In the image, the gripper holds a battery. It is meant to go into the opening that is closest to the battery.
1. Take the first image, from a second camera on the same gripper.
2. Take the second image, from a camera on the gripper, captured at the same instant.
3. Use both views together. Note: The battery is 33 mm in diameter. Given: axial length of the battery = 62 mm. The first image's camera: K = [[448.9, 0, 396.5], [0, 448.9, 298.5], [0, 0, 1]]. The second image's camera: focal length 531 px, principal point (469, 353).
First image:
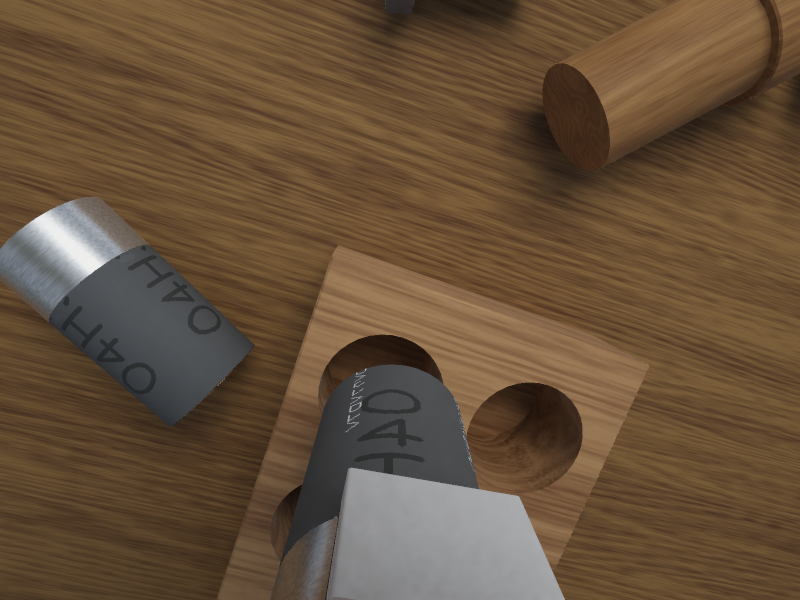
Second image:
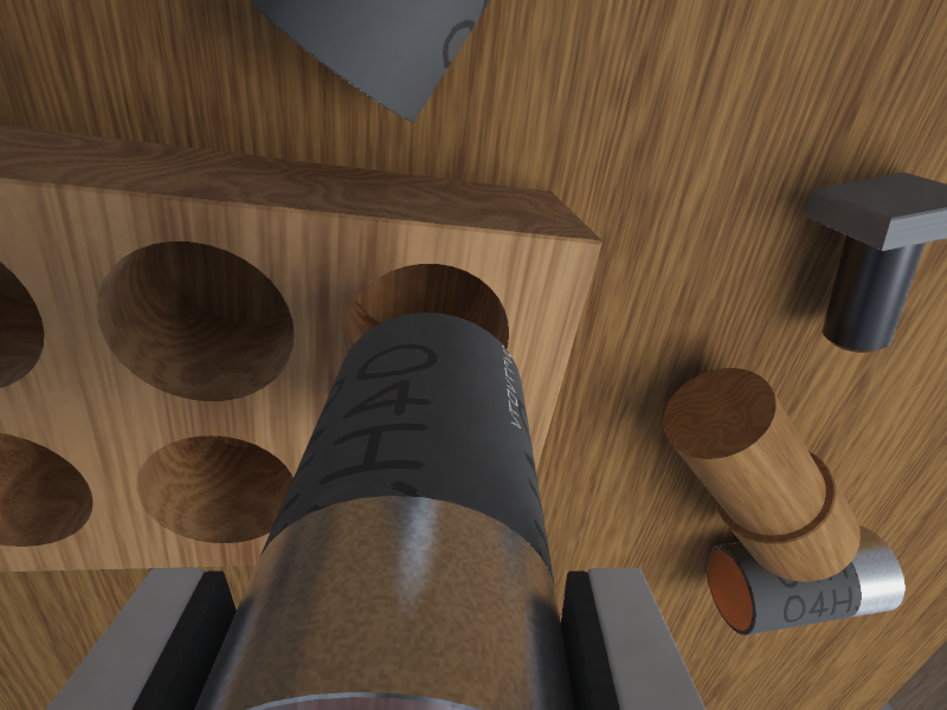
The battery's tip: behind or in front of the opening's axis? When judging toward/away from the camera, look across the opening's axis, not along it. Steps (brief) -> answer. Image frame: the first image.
The first image: leading end at (391, 427), opening at (381, 395)
The second image: leading end at (430, 395), opening at (427, 341)
Let g be the gap along the axis, d the offset away from the first image's camera, and s the offset to the right in the first image
s ≈ 1.4 mm
In the first image it looks 7.5 mm out along the axis: 0.39 g + 0.92 d - 0.01 s = 7.5
In the second image it looks 9.6 mm out along the axis: 0.51 g + 0.2 d + 0.84 s = 9.6
Solving: g = 16.0 mm, d = 1.4 mm
Answer: behind
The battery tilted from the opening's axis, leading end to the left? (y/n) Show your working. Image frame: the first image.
Leading end at (391, 427)
10 mm back along its center line: (391, 454)
If it were straight, that would be at (395, 448)
The difference has a component of 4.6 px to the left
At about 4.69 px/mm, that's 4.6 / 4.69 = 1.0 mm
Its rear end leans asin(1.0 / 10) = 6° that way, so its leading end points to the right
Answer: no
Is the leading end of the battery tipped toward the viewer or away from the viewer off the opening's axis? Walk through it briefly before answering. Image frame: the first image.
Leading end at (391, 427)
10 mm back along its center line: (391, 454)
If it were straight, that would be at (395, 448)
The difference has a component of 5.1 px away from the viewer
At about 4.28 px/mm, that's 5.1 / 4.28 = 1.2 mm
Its rear end leans asin(1.2 / 10) = 7° that way, so its leading end points toward the viewer
Answer: toward
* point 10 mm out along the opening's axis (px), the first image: (383, 411)
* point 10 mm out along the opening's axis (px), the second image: (431, 368)
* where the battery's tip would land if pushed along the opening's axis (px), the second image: (424, 349)
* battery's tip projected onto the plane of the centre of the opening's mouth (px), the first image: (387, 399)
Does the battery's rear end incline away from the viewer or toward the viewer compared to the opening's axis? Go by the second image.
toward
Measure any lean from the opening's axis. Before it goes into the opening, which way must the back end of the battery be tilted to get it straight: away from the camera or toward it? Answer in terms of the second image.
The back end must be tilted 4° away from the camera.
